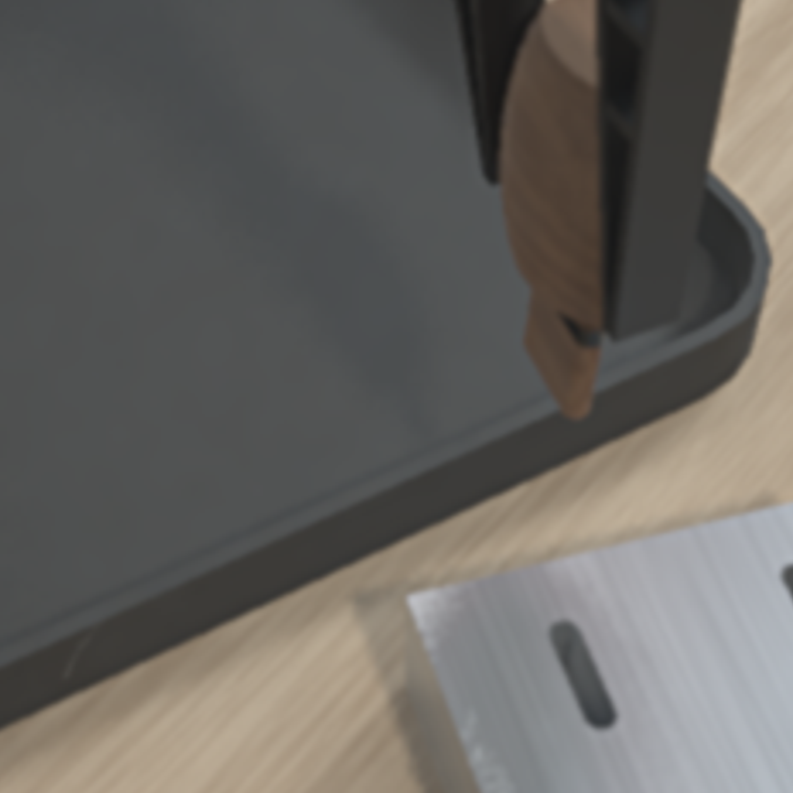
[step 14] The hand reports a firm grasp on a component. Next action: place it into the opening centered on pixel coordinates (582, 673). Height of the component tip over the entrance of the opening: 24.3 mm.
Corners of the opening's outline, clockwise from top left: (543, 625), (575, 617), (622, 724), (589, 732)
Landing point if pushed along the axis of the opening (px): (540, 507)
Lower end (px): (555, 378)
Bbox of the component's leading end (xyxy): [520, 338, 591, 419]
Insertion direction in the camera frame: [0.02, 0.57, 0.82]
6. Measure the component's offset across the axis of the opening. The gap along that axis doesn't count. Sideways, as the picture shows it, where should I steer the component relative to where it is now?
Further right
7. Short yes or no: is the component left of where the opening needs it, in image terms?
Yes
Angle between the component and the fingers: 10°
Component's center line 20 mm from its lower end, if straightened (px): (570, 251)
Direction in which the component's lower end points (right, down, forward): [-0.05, 0.66, 0.75]
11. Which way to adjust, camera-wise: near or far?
Near.
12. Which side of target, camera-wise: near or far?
Far.
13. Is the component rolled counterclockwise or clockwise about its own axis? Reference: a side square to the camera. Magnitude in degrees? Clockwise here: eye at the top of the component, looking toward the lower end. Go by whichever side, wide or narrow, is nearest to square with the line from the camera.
28° counterclockwise
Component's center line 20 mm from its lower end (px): (579, 237)
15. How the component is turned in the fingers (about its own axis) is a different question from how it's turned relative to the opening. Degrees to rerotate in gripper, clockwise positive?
-3°
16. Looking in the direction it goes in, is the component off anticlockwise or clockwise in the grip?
clockwise
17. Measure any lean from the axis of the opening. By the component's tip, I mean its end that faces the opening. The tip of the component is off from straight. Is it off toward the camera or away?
toward
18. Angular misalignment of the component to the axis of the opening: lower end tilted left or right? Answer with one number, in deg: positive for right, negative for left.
-2
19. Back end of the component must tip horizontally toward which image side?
Left
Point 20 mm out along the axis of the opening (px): (598, 574)
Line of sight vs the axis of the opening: 35°
